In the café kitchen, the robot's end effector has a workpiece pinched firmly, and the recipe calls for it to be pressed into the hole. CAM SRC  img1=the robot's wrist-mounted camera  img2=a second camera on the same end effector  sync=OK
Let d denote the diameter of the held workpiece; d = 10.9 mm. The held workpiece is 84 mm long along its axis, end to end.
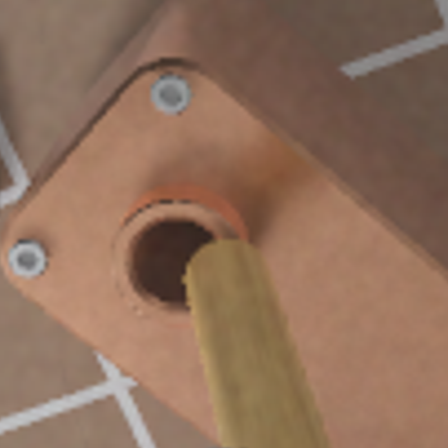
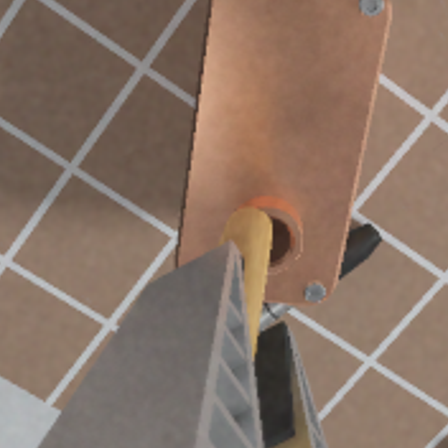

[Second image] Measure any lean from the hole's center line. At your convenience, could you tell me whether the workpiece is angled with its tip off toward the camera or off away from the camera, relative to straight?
Away

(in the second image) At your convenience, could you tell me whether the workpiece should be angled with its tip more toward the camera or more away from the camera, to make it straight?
Toward

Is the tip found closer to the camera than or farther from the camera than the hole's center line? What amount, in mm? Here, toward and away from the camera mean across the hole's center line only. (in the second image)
5.4 mm closer

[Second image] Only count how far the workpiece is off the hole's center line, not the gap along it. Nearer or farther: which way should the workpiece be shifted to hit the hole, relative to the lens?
Farther

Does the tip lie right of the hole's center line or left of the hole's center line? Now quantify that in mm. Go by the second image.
3.8 mm left

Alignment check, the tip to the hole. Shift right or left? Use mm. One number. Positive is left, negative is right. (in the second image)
-3.8
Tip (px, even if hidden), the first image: [226, 274]
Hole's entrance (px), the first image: [178, 264]
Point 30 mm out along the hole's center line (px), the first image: [151, 353]
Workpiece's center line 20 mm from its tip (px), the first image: [245, 339]
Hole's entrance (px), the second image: [266, 241]
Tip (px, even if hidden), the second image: [249, 229]
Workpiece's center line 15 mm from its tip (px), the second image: [245, 245]
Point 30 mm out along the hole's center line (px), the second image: [268, 302]
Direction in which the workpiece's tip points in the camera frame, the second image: [0.03, -0.21, 0.98]
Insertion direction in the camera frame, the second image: [-0.03, -0.38, 0.92]
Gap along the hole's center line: 4.5 mm
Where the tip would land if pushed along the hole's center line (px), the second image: [249, 221]
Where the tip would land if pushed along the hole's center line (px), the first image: [229, 262]

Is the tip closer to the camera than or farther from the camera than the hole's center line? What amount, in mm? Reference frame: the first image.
2.1 mm closer

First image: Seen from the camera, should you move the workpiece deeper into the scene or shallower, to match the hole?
Deeper
